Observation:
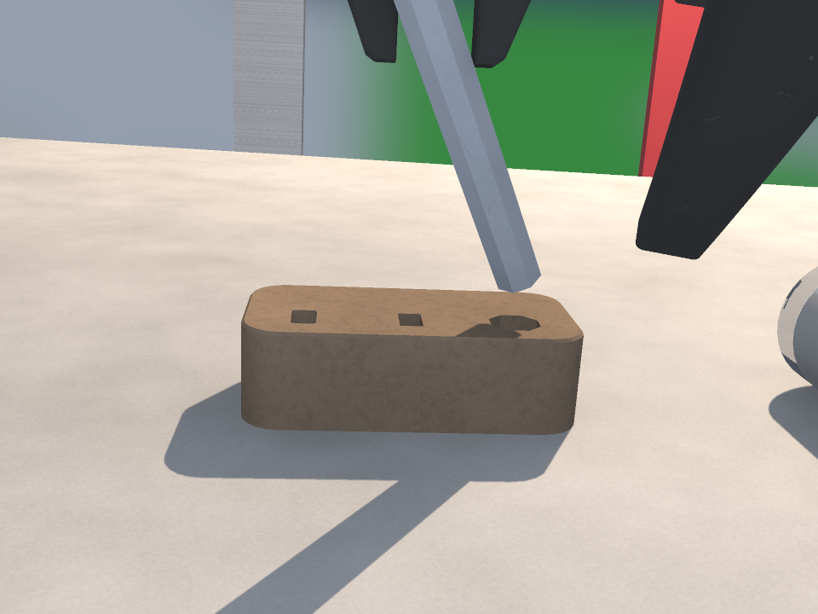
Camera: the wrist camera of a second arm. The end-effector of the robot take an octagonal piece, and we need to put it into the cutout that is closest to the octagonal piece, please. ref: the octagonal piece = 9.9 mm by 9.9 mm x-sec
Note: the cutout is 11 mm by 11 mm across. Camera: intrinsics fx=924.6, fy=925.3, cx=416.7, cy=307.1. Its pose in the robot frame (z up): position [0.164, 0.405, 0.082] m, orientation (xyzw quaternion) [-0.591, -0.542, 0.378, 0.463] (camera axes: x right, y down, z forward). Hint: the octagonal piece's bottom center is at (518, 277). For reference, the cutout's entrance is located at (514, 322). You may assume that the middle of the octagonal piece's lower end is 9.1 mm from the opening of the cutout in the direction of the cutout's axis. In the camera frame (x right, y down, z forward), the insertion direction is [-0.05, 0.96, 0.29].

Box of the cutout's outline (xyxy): [489, 315, 540, 330]
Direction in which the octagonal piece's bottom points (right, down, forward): [0.32, 0.72, 0.61]
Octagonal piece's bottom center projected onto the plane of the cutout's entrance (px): (515, 316)

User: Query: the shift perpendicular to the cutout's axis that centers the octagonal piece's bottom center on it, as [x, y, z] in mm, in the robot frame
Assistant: [4.6, -1.1, 0.0]

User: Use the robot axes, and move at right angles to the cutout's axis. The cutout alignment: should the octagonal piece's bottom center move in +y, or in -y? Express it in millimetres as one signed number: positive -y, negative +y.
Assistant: +1

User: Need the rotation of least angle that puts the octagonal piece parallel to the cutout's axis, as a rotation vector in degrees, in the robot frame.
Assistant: [-25, -20, 0]

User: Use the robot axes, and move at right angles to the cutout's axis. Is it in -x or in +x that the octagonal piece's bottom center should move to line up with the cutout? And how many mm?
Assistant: +x, 5 mm

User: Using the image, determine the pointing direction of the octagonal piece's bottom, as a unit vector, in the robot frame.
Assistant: [-0.33, 0.41, -0.85]

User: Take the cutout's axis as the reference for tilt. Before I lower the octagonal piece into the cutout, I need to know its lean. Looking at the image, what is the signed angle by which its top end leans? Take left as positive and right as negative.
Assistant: 18°

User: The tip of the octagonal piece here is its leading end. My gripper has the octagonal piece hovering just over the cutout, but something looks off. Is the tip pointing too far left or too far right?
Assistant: Too far right.

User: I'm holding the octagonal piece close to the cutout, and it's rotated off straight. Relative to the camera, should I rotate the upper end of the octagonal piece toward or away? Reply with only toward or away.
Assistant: away

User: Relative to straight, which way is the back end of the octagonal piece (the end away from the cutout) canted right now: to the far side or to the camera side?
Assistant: Camera side

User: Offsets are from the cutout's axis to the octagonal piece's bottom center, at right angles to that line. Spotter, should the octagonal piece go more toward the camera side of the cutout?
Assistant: Yes
